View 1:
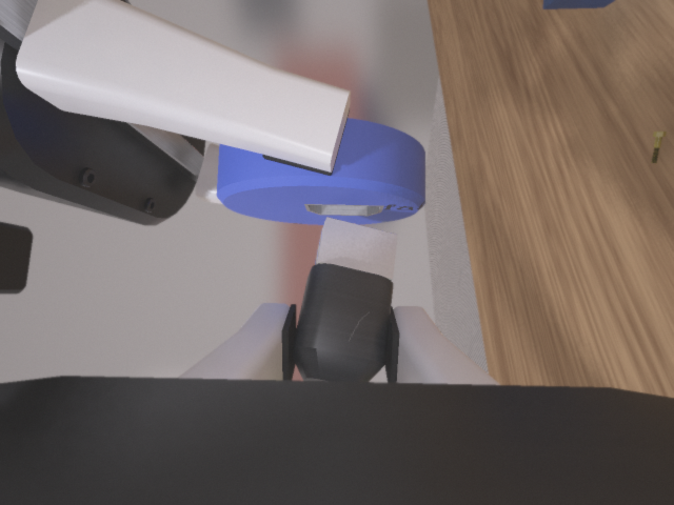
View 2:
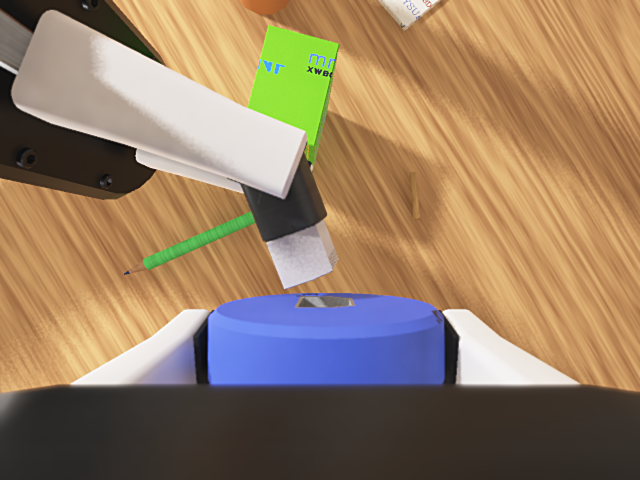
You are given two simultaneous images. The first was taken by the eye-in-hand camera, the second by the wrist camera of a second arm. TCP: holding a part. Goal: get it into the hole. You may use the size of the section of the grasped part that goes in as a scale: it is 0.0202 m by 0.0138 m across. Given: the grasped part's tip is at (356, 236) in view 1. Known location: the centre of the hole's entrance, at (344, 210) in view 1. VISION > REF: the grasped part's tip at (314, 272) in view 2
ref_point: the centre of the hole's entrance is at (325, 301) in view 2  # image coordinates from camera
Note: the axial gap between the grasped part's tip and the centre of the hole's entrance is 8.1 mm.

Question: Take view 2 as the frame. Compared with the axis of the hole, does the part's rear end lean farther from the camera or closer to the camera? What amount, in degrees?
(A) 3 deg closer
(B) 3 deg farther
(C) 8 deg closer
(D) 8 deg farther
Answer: C
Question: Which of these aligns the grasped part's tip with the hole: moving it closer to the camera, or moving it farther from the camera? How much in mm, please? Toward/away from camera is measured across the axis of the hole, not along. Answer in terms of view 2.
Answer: closer, 4 mm
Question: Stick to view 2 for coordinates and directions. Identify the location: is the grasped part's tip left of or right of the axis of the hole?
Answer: left
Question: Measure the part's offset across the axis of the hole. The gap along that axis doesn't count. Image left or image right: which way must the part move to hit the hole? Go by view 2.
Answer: Image right
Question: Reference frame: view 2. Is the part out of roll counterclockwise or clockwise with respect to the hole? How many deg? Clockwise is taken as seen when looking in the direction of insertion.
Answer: clockwise, 10 deg
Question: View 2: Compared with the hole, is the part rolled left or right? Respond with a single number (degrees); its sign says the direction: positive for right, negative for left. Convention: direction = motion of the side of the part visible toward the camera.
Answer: -10
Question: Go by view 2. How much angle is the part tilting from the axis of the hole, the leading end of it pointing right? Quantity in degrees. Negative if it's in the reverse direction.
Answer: +21
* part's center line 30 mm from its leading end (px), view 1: (339, 338)
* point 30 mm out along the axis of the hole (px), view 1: (341, 312)
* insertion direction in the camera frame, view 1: [0.02, -0.99, 0.11]
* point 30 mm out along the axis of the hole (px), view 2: (325, 196)
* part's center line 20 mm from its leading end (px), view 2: (289, 208)
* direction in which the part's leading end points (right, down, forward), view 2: [0.35, 0.93, 0.11]
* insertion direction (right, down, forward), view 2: [0.00, 1.00, -0.03]
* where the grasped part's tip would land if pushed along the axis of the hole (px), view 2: (314, 299)
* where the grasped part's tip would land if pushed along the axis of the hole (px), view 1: (357, 208)
